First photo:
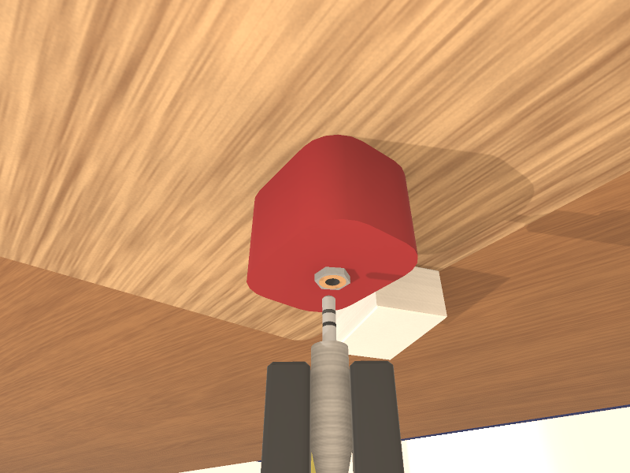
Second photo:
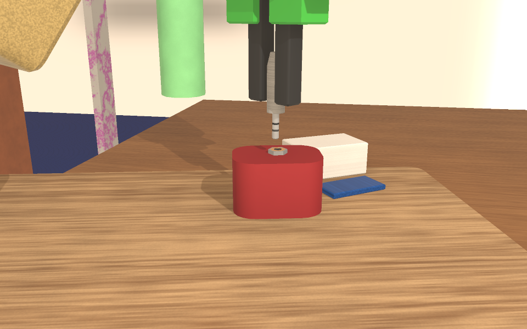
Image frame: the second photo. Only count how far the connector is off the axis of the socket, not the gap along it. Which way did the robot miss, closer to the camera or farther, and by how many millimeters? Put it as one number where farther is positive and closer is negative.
-3 mm

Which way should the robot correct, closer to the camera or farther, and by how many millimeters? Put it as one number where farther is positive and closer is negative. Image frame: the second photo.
+3 mm

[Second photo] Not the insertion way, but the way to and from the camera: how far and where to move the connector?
3 mm farther from the camera

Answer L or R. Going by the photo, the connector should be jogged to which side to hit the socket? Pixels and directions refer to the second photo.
R

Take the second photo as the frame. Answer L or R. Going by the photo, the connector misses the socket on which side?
L

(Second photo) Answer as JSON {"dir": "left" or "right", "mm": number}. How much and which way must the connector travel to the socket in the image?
{"dir": "right", "mm": 1}
